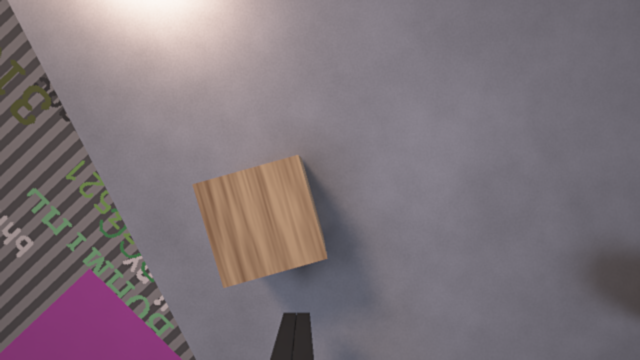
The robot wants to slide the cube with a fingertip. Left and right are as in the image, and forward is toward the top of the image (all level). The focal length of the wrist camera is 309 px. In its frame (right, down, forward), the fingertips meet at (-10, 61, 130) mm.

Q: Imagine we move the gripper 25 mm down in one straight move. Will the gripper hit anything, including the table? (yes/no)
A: no

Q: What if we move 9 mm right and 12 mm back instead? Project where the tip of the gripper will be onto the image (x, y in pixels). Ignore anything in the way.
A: (317, 350)

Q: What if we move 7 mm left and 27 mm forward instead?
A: (278, 260)

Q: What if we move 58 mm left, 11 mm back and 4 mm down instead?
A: (162, 346)

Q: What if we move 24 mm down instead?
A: (298, 299)

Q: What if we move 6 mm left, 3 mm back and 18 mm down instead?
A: (286, 310)
